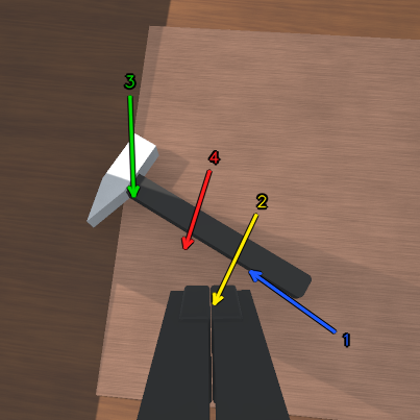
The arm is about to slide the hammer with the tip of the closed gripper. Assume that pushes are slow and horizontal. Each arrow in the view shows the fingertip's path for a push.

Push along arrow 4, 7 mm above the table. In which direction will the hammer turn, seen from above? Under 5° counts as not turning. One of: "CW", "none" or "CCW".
CW
